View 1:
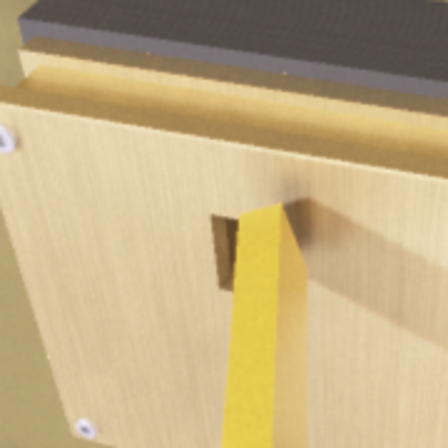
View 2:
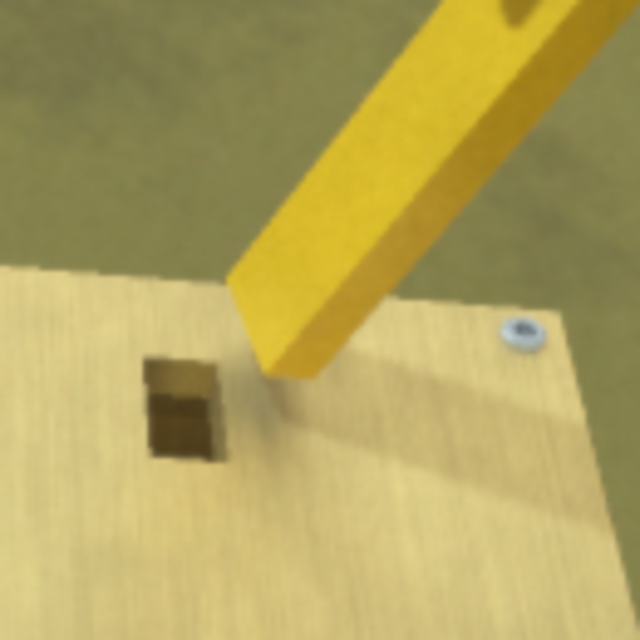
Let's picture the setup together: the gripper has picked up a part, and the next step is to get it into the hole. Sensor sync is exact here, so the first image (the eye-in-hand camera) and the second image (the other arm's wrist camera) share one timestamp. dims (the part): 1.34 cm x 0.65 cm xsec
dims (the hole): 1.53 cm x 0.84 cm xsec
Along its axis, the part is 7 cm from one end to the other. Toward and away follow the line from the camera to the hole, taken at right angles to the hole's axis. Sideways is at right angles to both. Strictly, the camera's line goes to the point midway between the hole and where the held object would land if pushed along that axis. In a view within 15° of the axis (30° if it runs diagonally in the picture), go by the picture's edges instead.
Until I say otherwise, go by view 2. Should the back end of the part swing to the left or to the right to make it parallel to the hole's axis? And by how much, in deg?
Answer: 18° left
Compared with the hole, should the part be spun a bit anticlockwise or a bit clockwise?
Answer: clockwise
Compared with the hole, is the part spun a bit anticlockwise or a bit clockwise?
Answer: anticlockwise
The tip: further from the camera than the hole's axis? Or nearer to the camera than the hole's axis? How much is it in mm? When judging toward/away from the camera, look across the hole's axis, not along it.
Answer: 10 mm further
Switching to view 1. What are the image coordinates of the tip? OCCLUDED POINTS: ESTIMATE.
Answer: (274, 240)
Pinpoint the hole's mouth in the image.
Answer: (237, 257)
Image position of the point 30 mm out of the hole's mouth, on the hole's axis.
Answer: (163, 378)
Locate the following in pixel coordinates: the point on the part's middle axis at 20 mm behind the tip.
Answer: (271, 329)
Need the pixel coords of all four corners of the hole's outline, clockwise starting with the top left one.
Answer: (209, 213), (258, 222), (264, 298), (218, 289)
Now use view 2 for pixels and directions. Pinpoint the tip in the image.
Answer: (265, 334)
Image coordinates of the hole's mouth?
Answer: (184, 408)
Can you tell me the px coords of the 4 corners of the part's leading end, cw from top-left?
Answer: (229, 290), (267, 294), (302, 378), (264, 374)
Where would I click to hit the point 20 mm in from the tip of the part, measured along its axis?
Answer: (369, 207)
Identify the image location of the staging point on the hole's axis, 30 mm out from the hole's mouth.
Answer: (246, 191)
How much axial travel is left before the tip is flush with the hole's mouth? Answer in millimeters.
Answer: 4 mm
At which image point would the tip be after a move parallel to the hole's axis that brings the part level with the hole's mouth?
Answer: (256, 361)
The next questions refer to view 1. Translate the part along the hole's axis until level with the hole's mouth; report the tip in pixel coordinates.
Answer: (283, 224)
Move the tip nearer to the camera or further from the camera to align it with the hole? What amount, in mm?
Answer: 11 mm further
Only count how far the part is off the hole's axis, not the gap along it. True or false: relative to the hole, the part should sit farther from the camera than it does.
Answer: True
